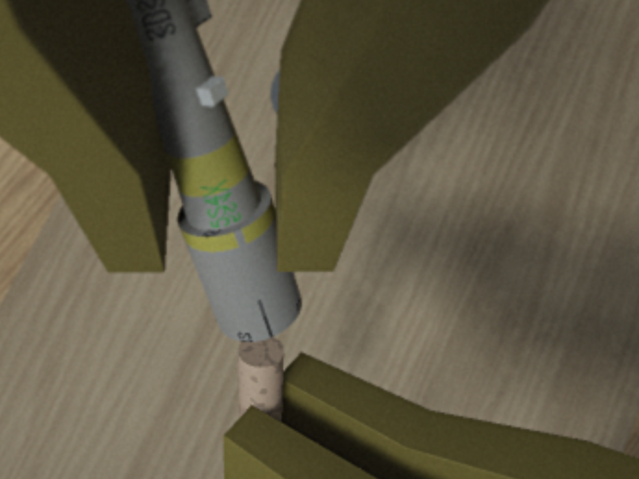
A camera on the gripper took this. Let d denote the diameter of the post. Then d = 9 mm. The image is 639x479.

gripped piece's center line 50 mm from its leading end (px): (171, 54)
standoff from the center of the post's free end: 14.7 mm

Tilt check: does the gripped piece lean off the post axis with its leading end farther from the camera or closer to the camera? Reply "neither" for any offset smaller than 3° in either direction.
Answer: neither
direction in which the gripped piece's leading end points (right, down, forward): [0.24, 0.80, 0.55]
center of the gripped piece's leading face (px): (259, 310)
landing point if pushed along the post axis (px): (259, 368)
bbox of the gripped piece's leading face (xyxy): [217, 280, 302, 343]
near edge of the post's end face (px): (260, 367)
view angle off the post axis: 45°

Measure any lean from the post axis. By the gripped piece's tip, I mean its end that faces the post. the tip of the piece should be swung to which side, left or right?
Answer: left

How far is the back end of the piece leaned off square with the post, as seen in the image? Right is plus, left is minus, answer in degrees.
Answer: -15°
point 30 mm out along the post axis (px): (262, 225)

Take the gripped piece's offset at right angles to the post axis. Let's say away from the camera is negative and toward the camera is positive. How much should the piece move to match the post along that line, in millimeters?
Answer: -4.8 mm

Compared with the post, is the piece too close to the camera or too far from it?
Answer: Too close
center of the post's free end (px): (261, 350)
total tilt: 15°
